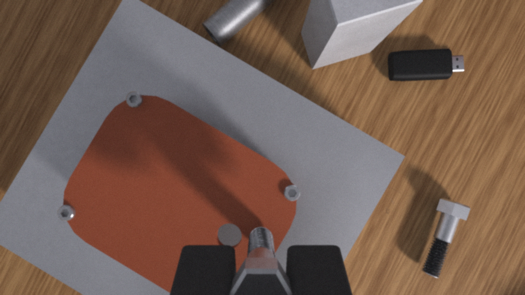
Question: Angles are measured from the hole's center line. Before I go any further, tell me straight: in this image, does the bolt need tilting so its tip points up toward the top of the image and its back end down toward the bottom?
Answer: No
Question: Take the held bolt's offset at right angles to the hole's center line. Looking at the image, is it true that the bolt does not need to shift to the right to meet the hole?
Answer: Yes
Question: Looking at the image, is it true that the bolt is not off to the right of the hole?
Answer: No
